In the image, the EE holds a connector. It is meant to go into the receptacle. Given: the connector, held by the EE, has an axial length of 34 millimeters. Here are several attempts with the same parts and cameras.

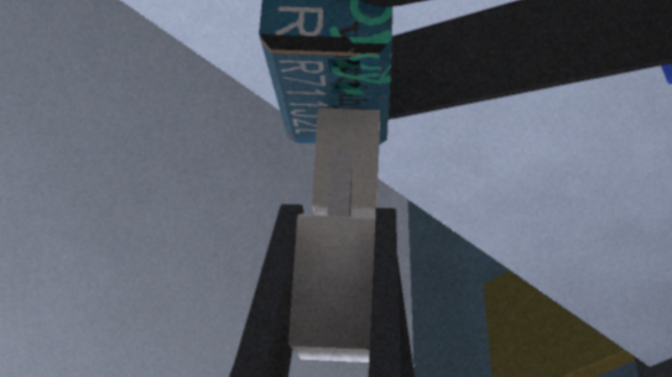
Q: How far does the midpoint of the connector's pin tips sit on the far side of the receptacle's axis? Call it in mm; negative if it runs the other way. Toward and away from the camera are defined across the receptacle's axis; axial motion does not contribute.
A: 0.0

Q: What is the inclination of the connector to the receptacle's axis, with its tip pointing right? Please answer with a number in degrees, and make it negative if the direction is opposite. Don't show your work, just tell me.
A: 0

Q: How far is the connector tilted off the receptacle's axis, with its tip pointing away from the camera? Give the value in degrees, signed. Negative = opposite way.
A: 0

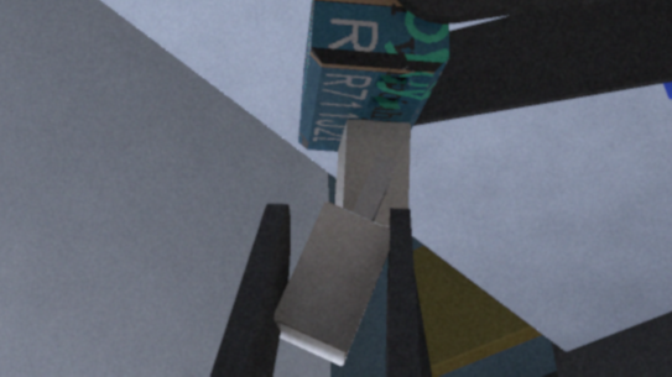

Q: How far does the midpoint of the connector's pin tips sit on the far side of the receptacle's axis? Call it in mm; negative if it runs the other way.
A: +4.5

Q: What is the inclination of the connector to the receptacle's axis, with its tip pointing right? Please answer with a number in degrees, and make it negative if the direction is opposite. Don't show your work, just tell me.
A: +20

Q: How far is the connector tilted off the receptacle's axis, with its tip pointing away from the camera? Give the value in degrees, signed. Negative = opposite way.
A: +3

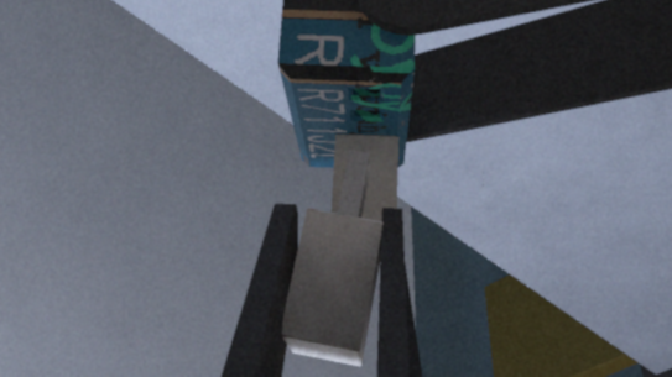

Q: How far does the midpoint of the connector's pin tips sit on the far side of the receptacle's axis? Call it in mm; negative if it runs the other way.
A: +1.6

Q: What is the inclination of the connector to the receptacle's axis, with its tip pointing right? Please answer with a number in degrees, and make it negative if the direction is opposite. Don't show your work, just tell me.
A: +8

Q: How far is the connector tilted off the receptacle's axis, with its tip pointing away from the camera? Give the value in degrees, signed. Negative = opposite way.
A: +1

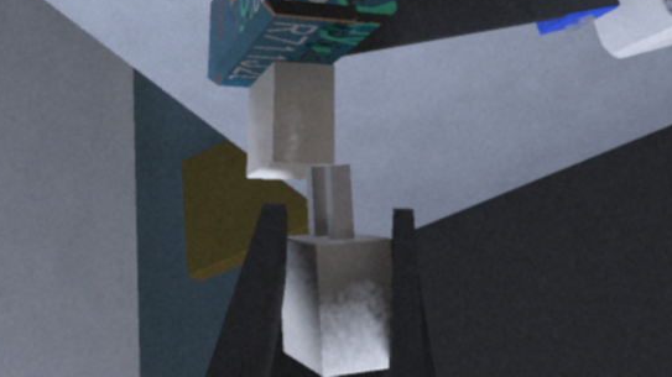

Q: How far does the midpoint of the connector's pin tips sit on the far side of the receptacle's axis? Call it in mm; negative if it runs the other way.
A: -2.0

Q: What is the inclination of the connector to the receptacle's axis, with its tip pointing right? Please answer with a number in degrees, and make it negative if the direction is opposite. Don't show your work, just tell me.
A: -3

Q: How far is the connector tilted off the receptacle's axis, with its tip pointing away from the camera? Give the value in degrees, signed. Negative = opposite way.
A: -8

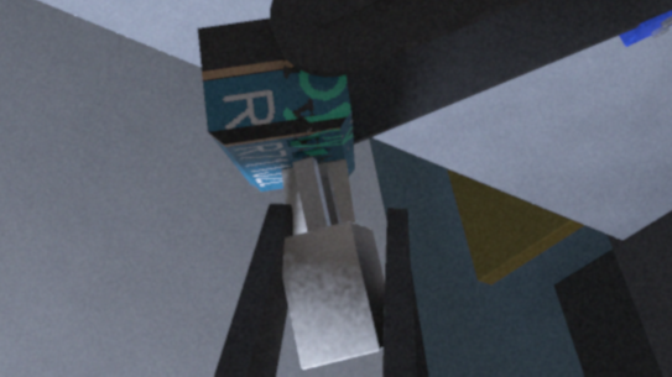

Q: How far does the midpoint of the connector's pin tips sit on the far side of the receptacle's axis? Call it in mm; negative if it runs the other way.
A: +3.8

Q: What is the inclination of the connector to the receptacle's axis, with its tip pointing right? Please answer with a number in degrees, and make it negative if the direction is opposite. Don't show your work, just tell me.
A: -5

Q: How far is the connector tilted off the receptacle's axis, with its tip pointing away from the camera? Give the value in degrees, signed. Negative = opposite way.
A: 0

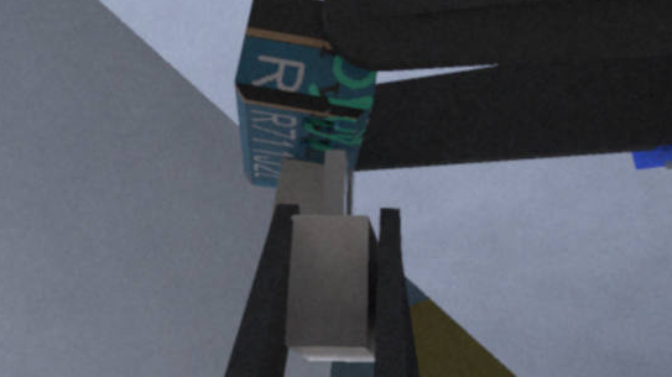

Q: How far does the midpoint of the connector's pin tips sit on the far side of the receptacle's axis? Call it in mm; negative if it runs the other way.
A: +2.3

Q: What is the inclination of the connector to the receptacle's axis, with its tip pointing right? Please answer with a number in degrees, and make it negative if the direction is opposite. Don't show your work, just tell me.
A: -8

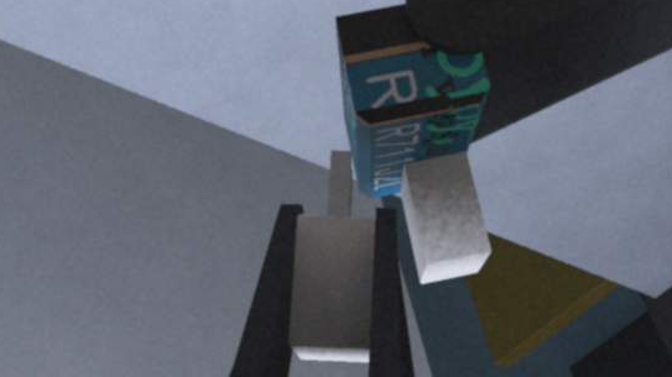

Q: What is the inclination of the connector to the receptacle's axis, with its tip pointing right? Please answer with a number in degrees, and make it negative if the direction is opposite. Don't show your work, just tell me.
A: +14

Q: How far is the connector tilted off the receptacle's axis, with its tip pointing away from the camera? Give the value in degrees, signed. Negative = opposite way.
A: +2

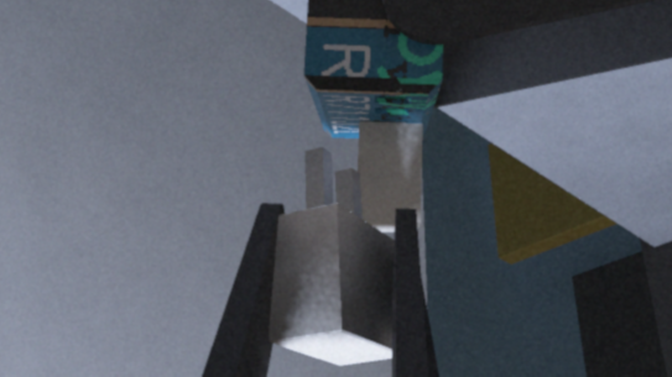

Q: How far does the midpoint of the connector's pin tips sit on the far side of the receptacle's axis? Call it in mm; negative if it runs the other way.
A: +2.0

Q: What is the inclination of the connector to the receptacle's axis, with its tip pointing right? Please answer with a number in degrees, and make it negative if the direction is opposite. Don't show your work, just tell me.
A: -5

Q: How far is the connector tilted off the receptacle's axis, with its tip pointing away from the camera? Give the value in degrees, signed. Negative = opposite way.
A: +15
